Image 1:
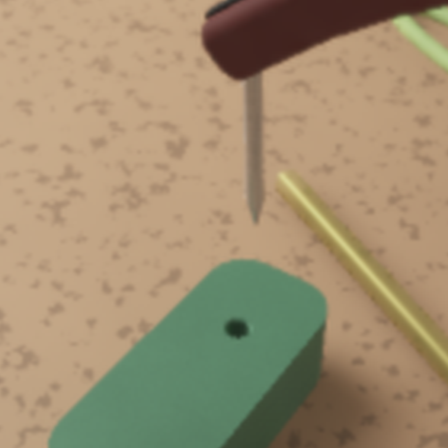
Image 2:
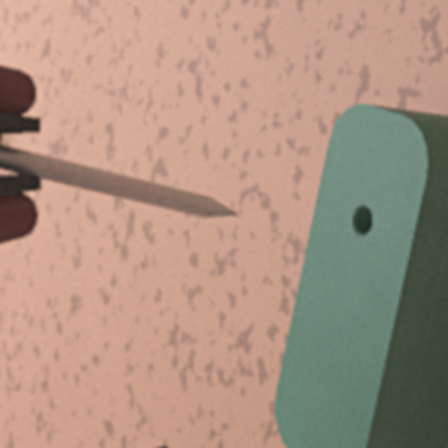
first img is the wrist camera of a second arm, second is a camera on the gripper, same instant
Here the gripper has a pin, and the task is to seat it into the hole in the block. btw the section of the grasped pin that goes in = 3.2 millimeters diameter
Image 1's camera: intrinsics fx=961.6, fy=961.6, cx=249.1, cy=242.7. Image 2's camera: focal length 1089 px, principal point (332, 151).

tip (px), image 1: (255, 225)
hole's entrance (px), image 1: (237, 328)
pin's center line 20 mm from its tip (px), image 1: (253, 113)
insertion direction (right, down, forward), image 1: [-0.03, 0.75, 0.66]
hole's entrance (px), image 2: (362, 220)
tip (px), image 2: (236, 214)
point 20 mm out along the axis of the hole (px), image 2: (258, 214)
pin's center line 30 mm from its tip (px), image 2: (33, 164)
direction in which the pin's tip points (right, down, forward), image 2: [0.83, 0.24, 0.50]
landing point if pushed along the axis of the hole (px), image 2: (372, 222)
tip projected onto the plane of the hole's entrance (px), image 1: (251, 332)

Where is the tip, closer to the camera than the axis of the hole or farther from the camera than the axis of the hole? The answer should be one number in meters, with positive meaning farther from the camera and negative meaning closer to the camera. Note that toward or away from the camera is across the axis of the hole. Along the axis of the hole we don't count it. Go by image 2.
-0.0026

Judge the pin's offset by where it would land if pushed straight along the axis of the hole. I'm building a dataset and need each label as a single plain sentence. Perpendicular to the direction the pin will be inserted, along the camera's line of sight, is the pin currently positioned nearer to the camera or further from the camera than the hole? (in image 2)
It is positioned nearer to the camera.

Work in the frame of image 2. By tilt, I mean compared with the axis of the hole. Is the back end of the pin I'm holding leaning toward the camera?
No.

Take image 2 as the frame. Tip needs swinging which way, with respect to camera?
Away from the camera.

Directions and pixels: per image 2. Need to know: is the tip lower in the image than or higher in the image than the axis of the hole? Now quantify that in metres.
lower, 0.0001 m

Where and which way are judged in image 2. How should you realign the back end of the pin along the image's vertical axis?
Tilt it down

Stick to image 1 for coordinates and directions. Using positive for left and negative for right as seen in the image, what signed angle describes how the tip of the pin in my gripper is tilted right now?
-3°

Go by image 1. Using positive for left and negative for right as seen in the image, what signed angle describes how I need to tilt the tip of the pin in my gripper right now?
3°
